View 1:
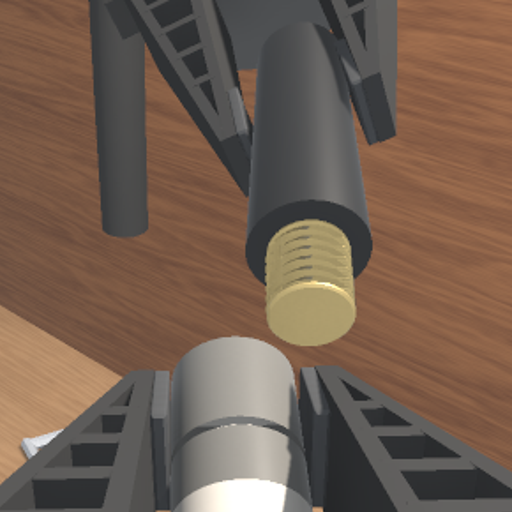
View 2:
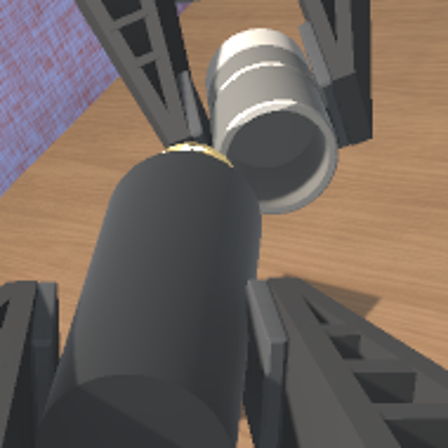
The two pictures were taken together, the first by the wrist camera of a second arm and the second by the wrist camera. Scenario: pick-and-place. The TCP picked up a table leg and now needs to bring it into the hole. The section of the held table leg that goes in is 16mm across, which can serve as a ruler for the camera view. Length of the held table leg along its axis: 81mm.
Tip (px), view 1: [311, 318]
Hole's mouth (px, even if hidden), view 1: [232, 381]
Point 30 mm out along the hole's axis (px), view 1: [225, 275]
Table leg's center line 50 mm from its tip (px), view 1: [303, 144]
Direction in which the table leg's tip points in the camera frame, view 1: [-0.05, 0.81, -0.59]
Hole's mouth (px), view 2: [277, 160]
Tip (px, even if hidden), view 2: [191, 188]
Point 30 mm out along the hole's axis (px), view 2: [297, 240]
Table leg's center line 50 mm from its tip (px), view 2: [162, 324]
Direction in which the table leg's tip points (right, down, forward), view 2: [0.15, -0.49, 0.86]
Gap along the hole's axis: 10.1 mm
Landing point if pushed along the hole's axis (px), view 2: [189, 163]
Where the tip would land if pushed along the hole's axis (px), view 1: [317, 357]
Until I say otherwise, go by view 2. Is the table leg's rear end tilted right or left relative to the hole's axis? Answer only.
Left
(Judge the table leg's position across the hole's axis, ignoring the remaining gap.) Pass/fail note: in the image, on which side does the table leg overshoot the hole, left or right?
Left
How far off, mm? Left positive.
14.7 mm
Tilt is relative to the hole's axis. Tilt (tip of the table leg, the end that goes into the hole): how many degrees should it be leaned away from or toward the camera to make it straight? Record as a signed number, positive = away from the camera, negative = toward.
-6°
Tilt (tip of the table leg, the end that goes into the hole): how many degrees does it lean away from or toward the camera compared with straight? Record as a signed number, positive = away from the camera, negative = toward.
6°
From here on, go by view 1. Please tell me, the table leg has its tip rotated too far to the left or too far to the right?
Too far to the left.
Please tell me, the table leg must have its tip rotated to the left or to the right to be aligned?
To the right.
